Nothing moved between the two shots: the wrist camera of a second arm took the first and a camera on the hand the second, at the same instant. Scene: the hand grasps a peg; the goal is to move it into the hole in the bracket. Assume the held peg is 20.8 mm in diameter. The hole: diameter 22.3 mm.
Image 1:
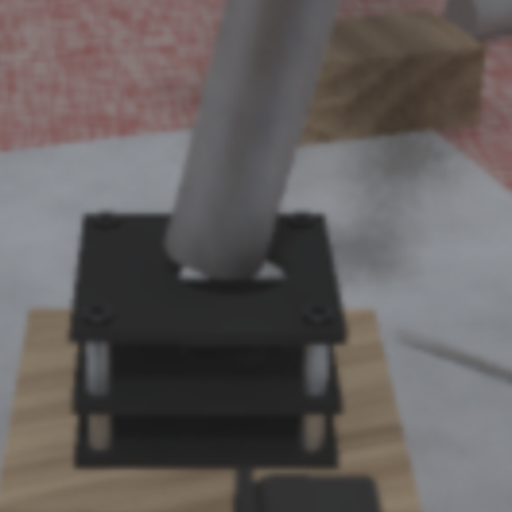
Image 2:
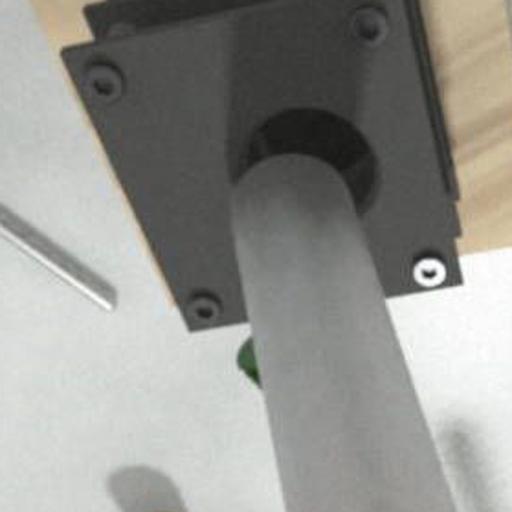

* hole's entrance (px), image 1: (232, 268)
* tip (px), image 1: (213, 253)
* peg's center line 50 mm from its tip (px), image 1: (275, 25)
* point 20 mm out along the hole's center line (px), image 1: (234, 179)
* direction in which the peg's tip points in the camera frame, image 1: [-0.21, 0.82, 0.54]
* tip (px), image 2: (291, 210)
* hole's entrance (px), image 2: (310, 172)
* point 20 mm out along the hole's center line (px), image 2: (300, 238)
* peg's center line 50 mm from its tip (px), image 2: (340, 399)
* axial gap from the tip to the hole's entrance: 5 mm
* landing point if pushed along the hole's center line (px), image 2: (293, 194)
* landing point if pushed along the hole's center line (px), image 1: (213, 275)
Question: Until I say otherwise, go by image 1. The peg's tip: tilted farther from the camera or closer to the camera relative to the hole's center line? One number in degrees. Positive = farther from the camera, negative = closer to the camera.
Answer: 1.8
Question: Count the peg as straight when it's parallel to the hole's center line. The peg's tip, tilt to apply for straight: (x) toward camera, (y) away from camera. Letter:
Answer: x
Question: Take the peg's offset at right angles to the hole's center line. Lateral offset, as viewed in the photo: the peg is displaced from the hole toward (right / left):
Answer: Left
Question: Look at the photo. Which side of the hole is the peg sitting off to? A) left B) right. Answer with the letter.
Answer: A
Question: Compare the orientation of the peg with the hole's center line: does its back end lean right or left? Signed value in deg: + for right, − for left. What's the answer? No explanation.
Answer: 12.8
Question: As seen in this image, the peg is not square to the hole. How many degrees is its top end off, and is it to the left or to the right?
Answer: 12.8 degrees, to the right
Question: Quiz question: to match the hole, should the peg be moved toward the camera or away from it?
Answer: Away from it
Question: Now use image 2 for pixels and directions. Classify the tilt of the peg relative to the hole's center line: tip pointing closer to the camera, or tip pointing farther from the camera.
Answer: farther
